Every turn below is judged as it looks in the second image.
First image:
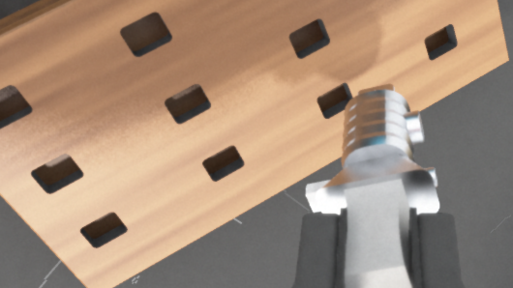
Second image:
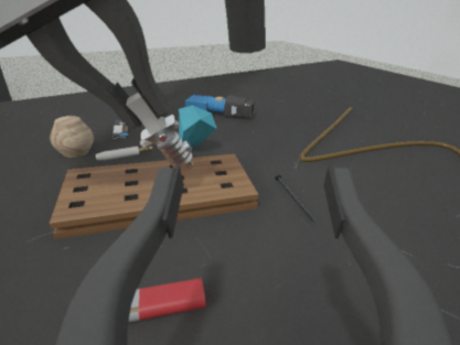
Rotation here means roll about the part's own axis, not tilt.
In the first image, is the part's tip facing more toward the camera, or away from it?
away

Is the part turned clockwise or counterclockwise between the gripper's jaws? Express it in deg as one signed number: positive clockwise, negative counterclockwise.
-14

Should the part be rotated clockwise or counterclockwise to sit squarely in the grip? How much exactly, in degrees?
clockwise, 14 degrees
